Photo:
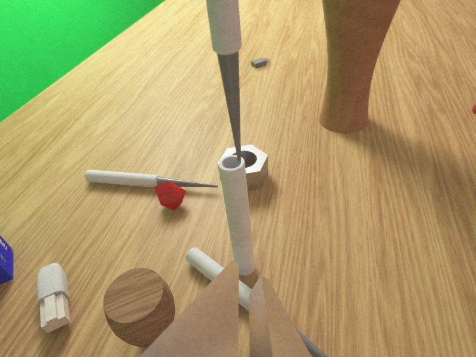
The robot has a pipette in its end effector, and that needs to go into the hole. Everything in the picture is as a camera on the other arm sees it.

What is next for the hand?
Shift the pipette 3.4 mm to the left and 2.1 mm further from the camera. Then guide it straight in.
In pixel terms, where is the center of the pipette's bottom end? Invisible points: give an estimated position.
[239, 160]
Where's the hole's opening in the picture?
[231, 162]
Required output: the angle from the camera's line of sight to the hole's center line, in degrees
51°
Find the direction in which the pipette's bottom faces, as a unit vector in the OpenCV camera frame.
[0.09, 0.74, 0.66]
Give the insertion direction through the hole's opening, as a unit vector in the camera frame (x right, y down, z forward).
[0.09, 0.74, 0.66]
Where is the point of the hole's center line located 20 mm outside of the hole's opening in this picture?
[226, 122]
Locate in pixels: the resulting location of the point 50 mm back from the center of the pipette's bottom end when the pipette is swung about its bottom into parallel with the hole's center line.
[226, 36]
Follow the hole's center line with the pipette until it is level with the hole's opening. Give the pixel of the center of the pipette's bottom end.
[239, 164]
